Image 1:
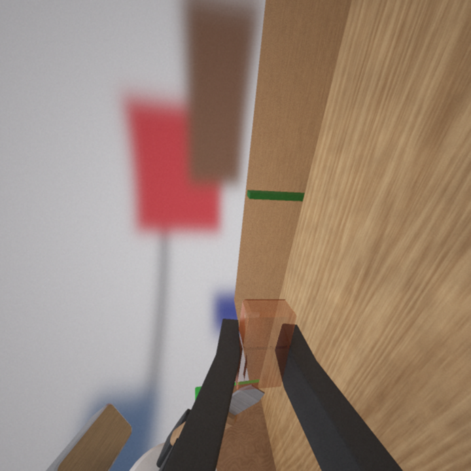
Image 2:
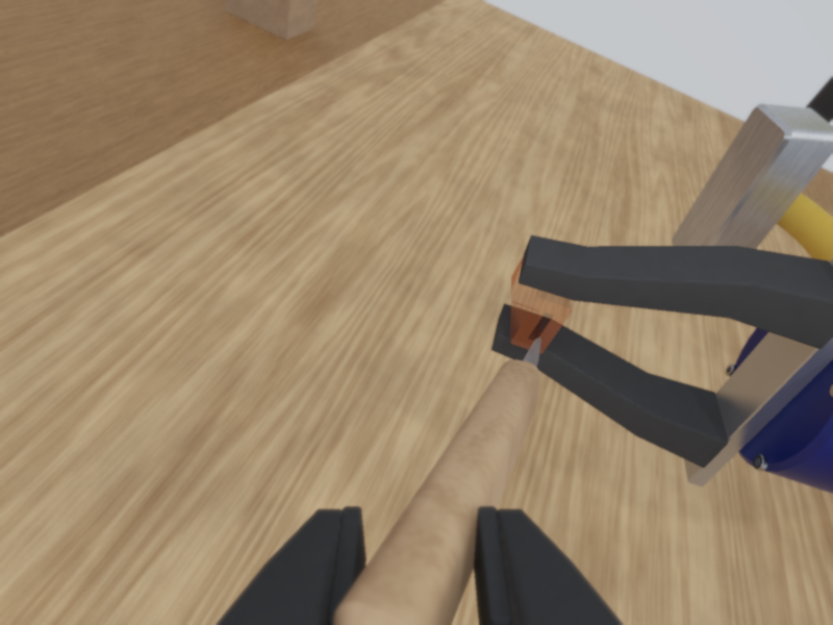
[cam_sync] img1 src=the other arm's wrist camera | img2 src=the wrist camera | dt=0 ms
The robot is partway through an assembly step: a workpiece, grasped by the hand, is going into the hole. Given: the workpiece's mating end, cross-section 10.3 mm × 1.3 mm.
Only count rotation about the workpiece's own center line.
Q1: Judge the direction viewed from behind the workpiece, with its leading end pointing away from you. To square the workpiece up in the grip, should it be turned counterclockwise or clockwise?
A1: Counterclockwise
